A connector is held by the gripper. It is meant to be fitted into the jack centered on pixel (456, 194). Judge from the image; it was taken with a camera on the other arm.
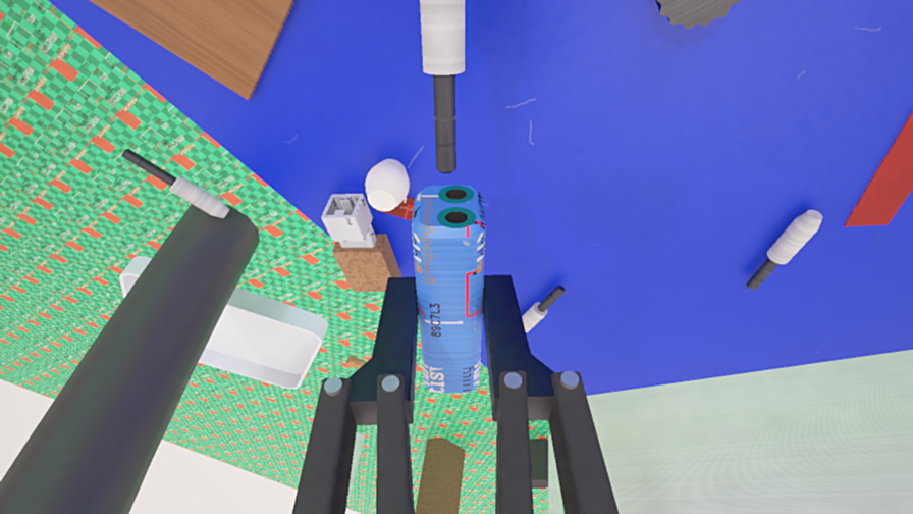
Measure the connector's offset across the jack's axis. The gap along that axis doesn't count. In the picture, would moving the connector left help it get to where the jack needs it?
No

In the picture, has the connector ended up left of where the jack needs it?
Yes

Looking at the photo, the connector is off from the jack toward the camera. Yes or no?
No

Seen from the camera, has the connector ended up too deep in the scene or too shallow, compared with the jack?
Too deep

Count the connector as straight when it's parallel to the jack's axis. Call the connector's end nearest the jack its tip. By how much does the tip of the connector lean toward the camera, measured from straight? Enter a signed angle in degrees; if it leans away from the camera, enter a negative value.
5°

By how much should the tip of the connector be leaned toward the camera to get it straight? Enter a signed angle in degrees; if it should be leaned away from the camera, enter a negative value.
-5°

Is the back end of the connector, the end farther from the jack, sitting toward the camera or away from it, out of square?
Away from it
